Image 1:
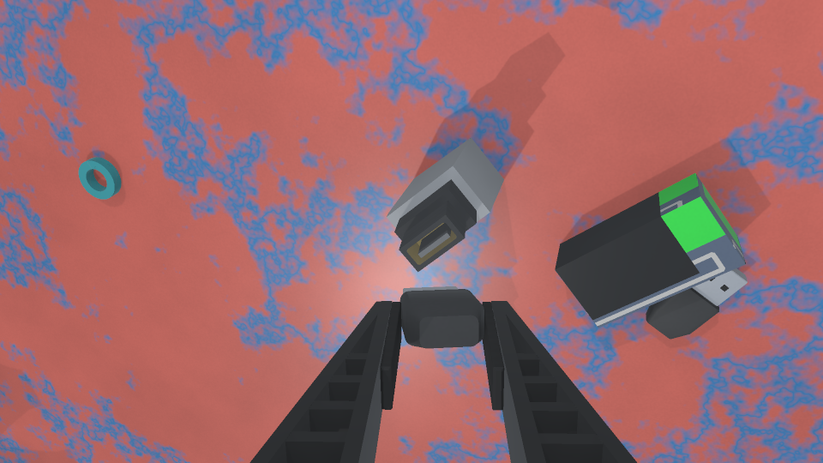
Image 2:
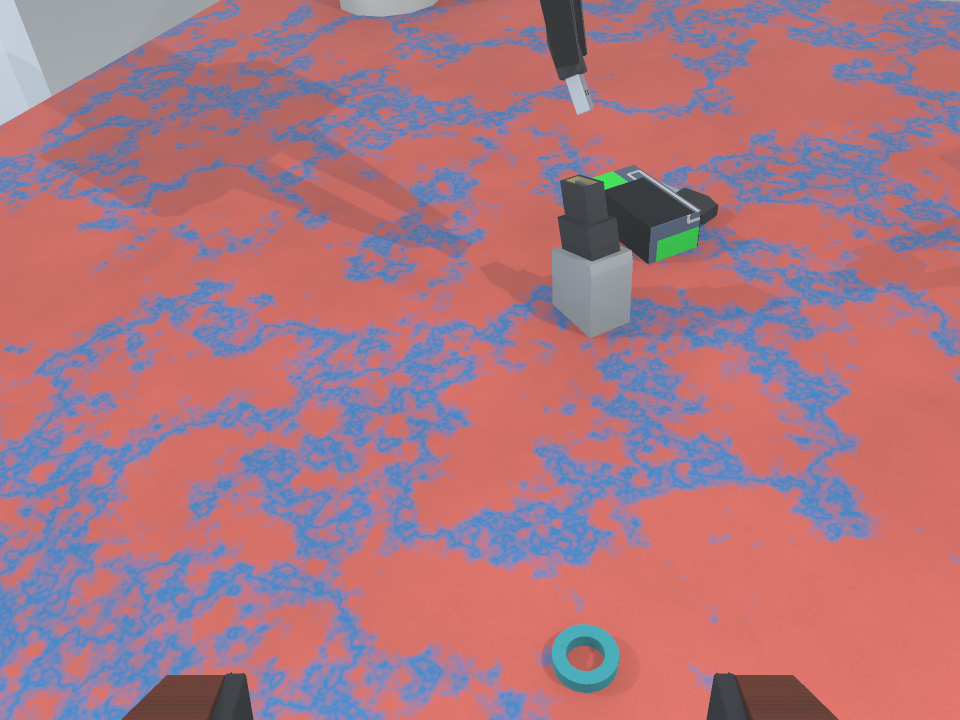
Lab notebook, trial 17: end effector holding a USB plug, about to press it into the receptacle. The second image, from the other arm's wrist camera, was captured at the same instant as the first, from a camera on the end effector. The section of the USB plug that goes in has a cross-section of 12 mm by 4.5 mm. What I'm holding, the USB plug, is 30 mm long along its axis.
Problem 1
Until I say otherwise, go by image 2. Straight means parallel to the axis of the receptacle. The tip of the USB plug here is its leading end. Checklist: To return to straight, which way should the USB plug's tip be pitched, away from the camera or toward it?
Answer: The tip should be pitched 13° away from the camera.

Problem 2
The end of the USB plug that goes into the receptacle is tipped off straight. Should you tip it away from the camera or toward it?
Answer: away
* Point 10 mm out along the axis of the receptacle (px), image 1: (428, 258)
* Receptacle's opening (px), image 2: (581, 181)
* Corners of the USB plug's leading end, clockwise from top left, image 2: (577, 115), (590, 110), (594, 108), (581, 113)

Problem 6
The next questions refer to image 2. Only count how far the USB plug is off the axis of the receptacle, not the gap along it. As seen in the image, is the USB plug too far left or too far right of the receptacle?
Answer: Too far right

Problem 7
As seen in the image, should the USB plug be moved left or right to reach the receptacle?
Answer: Left
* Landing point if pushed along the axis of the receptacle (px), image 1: (436, 260)
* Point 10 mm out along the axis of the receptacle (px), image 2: (577, 152)
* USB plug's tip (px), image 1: (429, 296)
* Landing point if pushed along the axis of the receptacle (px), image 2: (594, 178)
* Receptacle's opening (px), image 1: (431, 244)

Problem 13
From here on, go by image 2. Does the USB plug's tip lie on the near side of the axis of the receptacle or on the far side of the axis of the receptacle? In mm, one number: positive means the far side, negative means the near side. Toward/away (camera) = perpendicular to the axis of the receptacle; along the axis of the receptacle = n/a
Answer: +0.7

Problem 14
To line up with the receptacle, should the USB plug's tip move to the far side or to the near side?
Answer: Near side
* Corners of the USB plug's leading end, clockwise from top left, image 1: (402, 287), (456, 285), (456, 305), (403, 307)

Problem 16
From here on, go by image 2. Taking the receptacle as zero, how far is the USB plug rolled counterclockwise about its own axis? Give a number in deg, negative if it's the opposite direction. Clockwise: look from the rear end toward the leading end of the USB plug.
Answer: -38
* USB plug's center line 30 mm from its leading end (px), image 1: (449, 331)
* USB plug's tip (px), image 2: (585, 111)

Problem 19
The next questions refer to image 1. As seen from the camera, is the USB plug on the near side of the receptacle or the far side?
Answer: far

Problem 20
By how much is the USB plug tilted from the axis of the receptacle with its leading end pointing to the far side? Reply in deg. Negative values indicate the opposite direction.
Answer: +15

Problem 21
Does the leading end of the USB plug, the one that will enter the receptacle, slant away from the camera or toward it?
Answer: away
